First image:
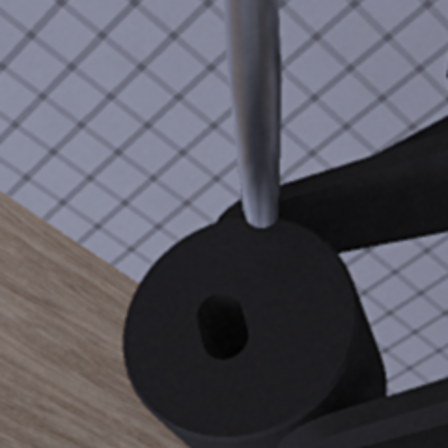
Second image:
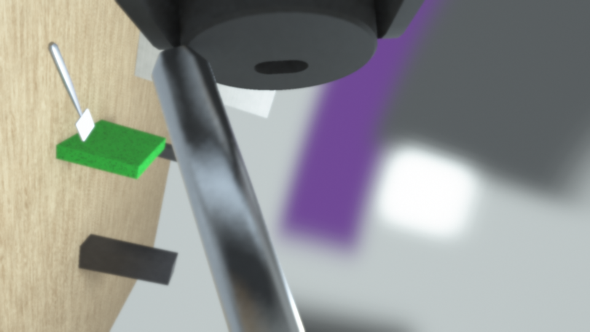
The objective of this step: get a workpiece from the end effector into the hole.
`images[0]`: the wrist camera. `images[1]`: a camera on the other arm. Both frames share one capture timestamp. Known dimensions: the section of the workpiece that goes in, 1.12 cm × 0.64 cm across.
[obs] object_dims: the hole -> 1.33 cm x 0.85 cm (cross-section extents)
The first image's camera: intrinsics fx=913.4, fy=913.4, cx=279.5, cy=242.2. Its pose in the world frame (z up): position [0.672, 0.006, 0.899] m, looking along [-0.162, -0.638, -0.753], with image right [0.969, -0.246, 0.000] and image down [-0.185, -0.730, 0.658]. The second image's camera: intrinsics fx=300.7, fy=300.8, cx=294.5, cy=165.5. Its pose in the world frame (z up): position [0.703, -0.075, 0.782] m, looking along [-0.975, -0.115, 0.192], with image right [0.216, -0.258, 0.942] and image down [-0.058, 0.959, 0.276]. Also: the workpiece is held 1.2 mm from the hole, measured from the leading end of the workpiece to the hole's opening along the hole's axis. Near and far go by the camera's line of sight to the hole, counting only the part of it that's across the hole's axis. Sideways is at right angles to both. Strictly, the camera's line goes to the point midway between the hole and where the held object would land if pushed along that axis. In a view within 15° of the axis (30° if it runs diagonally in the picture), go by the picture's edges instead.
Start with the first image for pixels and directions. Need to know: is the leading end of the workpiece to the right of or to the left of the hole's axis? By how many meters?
right, 0.0170 m

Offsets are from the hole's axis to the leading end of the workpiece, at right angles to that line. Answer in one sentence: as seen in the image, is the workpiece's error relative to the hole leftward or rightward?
Its error is rightward.

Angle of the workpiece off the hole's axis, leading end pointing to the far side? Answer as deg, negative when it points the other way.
18.7

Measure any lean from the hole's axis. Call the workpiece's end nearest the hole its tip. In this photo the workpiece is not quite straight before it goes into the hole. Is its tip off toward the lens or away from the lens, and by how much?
Away from the lens, 18.7°

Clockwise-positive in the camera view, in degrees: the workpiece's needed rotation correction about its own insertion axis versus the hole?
-7.5°

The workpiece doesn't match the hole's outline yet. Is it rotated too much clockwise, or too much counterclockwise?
It's rotated too much clockwise.

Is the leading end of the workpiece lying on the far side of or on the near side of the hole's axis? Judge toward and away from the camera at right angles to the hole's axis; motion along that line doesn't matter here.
far side

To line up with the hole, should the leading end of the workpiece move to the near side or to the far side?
near side
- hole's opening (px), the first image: [222, 325]
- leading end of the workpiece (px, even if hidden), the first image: [259, 205]
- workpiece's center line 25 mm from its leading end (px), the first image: [257, 157]
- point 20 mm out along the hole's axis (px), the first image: [186, 275]
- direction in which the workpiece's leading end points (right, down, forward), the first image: [-0.01, 0.27, 0.96]
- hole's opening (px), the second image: [281, 67]
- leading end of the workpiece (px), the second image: [175, 54]
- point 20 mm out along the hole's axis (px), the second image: [286, 149]
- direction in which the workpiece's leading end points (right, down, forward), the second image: [-0.35, -0.91, 0.20]
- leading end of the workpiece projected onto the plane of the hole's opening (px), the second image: [175, 48]
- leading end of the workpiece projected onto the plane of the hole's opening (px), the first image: [261, 208]
